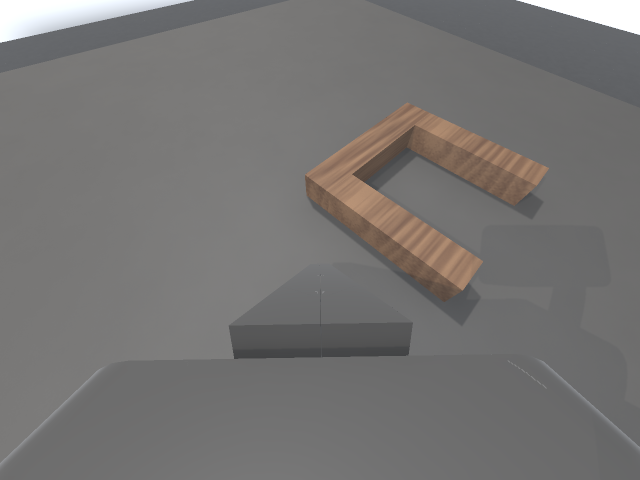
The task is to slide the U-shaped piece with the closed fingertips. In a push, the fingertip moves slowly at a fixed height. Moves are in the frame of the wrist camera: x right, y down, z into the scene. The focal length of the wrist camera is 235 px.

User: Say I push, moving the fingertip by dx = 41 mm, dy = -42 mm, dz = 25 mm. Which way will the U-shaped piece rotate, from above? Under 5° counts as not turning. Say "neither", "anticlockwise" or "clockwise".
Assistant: neither

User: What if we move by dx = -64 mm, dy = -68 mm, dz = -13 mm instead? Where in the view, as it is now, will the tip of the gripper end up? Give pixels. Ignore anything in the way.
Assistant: [209, 160]

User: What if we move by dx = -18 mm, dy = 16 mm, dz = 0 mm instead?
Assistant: [291, 301]

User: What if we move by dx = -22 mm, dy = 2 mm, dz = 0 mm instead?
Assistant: [285, 279]

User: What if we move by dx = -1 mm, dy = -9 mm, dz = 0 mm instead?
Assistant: [318, 261]
